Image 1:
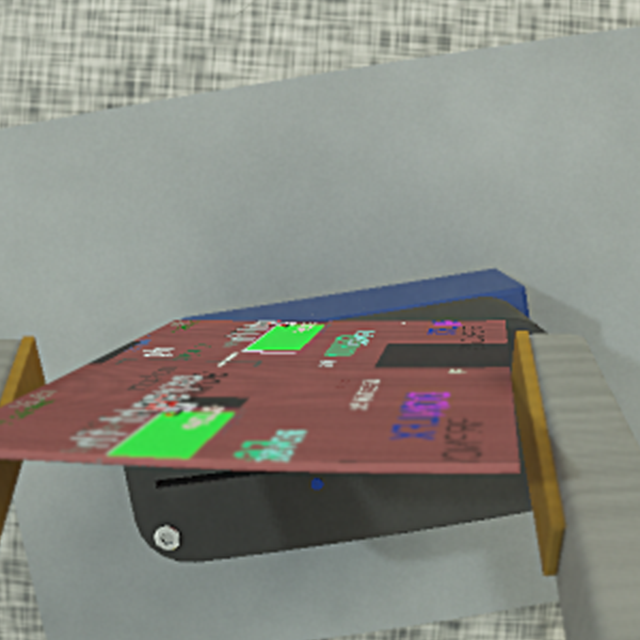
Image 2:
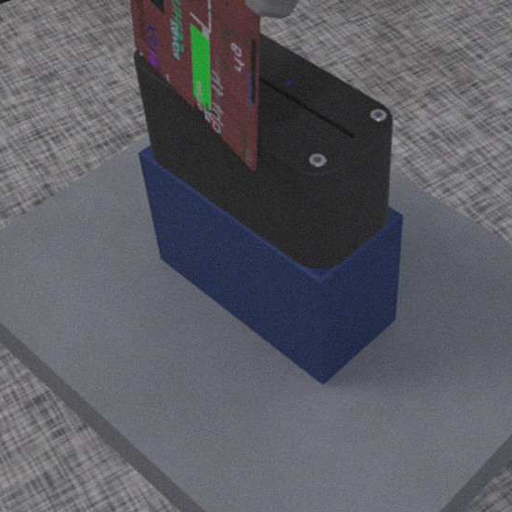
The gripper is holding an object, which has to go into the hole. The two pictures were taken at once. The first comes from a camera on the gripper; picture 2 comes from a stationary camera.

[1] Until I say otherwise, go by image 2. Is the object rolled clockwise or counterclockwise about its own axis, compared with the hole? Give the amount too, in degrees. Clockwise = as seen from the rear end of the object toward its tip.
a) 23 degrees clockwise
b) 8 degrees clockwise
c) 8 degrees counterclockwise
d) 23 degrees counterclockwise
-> b
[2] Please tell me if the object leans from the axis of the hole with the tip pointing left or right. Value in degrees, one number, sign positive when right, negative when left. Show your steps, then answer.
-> Tip at (193, 105)
30 mm back along its center line: (188, 13)
If it were straight, that would be at (178, 7)
The difference has a component of 9.8 px right
At about 4.3 px/mm, that's 9.8 / 4.3 = 2.3 mm
Its rear end leans asin(2.3 / 30) = 4° that way, so its tip points left
Answer: -4
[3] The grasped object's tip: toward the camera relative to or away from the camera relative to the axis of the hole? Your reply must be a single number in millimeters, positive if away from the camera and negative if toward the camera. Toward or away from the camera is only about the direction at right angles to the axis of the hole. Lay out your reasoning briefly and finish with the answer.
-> Image 2: tip at (193, 105), hole at (279, 90)
Image 1: tip at (337, 323), hole at (313, 462)
Let g be the gap along the axis, d the offset away from image 2's camera, and s the offset to the right in image 2
s ≈ -23.0 mm
In image 2 it looks -2.8 mm out along the axis: 0.77 g + 0.63 d + 0.04 s = -2.8
In image 1 it looks 0.0 mm across the axis (right is positive): 0.93 d - 0.36 s = 0.0
Solving: g = 4.8 mm, d = -8.9 mm
Answer: -8.9
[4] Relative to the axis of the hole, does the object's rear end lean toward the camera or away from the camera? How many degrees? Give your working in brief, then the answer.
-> If it were straight, the object would be seen about 50° from end-on
It's seen about 45° from end-on
Its rear end leans 50 - 45 = 5° toward the camera, so its tip points away from the camera
Answer: toward, 5 degrees
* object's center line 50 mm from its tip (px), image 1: (279, 383)
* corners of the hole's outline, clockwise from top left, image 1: (162, 480), (465, 435), (466, 441), (163, 487)
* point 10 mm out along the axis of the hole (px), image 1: (310, 478)
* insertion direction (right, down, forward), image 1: [-0.02, -0.02, 1.00]
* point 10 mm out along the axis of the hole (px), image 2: (277, 60)
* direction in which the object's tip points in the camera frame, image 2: [-0.08, 0.58, 0.81]
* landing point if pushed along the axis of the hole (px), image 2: (195, 119)
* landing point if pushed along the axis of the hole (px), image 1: (337, 320)
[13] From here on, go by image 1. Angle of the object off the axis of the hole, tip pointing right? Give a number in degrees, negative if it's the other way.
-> +7
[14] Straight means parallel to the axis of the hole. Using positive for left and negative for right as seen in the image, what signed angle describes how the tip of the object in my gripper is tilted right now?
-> -7°
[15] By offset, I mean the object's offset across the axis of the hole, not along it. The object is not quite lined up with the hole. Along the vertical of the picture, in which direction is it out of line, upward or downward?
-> Upward
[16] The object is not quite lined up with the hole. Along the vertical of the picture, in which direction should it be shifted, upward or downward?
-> Downward
